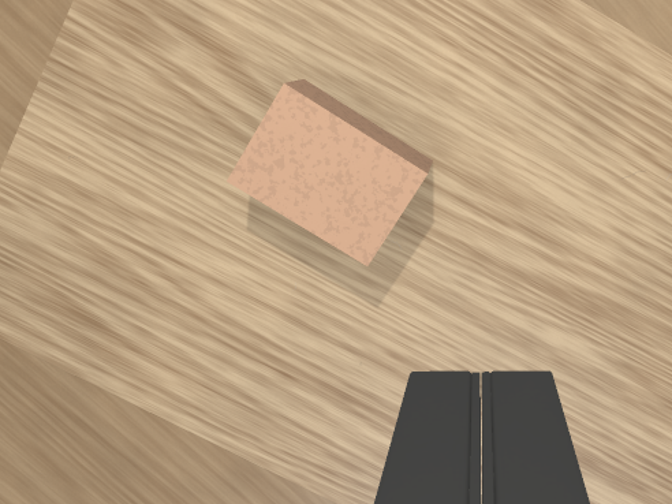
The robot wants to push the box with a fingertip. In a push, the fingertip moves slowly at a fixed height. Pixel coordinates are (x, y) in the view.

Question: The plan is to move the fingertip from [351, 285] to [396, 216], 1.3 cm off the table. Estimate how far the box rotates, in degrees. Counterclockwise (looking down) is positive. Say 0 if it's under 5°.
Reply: 35
